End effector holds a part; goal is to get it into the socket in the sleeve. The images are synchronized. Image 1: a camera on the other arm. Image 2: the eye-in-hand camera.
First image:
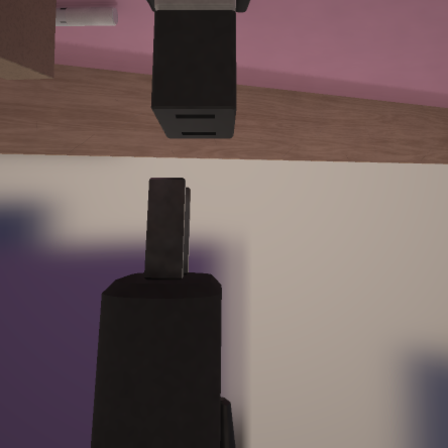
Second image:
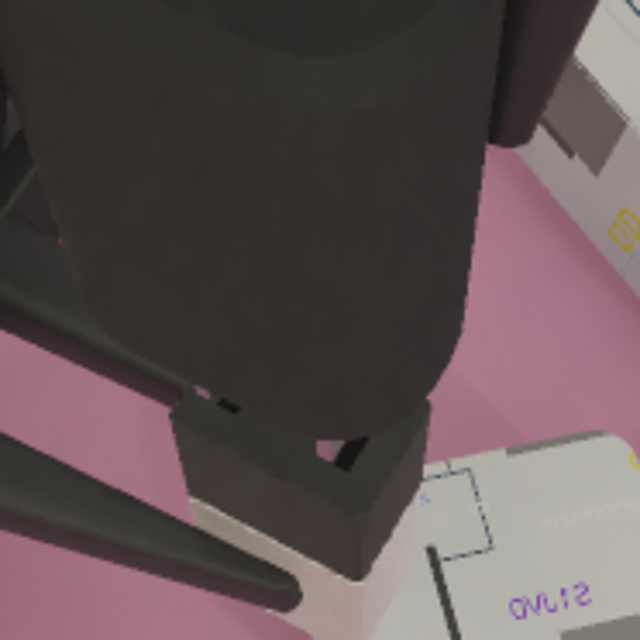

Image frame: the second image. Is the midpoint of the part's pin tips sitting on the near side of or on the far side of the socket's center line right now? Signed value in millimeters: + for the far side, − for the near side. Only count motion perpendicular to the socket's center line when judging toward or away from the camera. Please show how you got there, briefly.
The second image: tip at (281, 401), socket at (299, 409)
The first image: tip at (171, 182), socket at (197, 125)
Let g be the gap along the axis, d the offset away from the second image's camera, and s the offset to the right in the second image
s ≈ -1.7 mm
In the second image it looks 0.8 mm out along the axis: 0.45 g + 0.89 d + 0.01 s = 0.8
In the first image it looks 11.0 mm out along the axis: 0.97 g - 0.16 d + 0.21 s = 11.0
Solving: g = 10.9 mm, d = -4.6 mm
=> -4.6
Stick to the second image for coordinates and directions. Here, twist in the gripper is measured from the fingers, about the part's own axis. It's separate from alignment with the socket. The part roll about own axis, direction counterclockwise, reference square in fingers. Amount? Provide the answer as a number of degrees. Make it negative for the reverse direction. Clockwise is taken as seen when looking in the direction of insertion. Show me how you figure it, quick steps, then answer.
Across its tip, its midline runs from (214, 368) to (349, 436)
Square in the fingers, that would run from (203, 403) to (359, 399)
So it's rolled about 30° clockwise
=> -30
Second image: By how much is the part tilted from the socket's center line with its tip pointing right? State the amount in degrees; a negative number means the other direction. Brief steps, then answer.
Tip at (281, 401)
30 mm back along its center line: (258, 208)
If it were straight, that would be at (265, 207)
The difference has a component of 6.6 px left
At about 14.1 px/mm, that's 6.6 / 14.1 = 0.5 mm
Its tail end leans asin(0.5 / 30) = 1° that way, so its tip points right
=> 1
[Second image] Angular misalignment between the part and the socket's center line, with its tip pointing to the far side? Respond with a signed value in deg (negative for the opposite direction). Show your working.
Tip at (281, 401)
30 mm back along its center line: (258, 208)
If it were straight, that would be at (265, 207)
The difference has a component of 1.1 px to the near side
At about 12.14 px/mm, that's 1.1 / 12.14 = 0.1 mm
Its tail end leans asin(0.1 / 30) = 0° that way
=> 0
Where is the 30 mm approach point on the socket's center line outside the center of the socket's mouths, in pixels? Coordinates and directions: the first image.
(195, 287)
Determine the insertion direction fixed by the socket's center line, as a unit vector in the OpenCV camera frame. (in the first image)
[0.00, -0.98, 0.22]
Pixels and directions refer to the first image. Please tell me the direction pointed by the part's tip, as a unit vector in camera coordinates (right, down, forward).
[0.01, -0.97, 0.23]
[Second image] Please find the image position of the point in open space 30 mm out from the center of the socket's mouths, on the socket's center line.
(290, 237)
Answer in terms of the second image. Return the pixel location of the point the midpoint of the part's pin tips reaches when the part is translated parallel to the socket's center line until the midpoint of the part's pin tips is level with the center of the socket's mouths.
(285, 453)
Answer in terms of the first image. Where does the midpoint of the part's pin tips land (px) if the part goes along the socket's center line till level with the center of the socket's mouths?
(173, 127)
